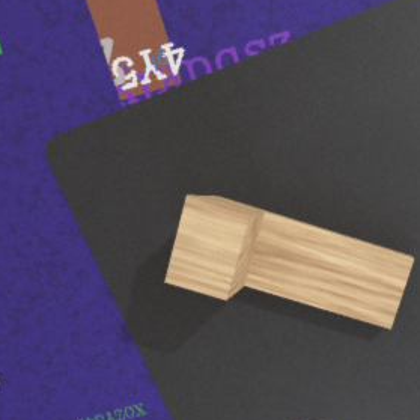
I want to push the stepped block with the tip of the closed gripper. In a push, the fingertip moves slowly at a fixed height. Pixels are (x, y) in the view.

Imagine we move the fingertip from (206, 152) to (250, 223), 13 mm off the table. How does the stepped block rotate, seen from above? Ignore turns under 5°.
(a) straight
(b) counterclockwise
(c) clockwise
b
